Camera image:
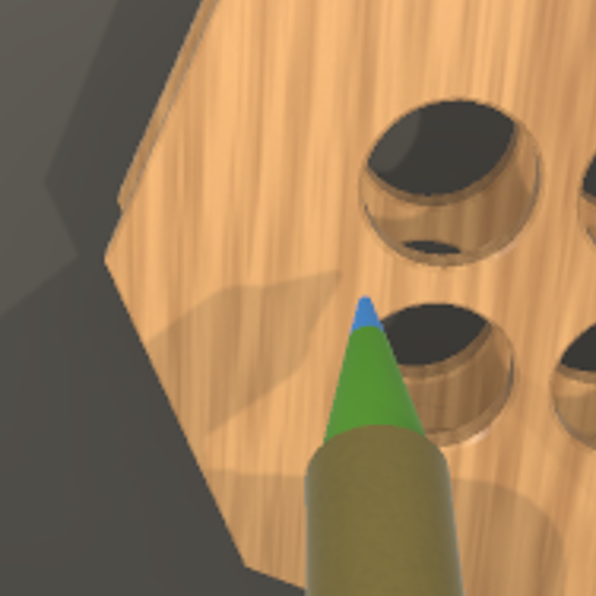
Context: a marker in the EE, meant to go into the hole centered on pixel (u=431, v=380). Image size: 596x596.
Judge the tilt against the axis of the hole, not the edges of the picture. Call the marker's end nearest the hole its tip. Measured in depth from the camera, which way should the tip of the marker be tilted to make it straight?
Away from the camera

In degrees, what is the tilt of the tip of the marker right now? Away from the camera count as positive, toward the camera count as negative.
-10°

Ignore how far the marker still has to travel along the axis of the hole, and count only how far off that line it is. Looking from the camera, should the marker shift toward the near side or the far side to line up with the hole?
Far side

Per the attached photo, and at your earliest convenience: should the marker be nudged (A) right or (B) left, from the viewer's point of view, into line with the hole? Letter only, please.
A

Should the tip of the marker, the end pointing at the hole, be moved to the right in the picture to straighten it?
No
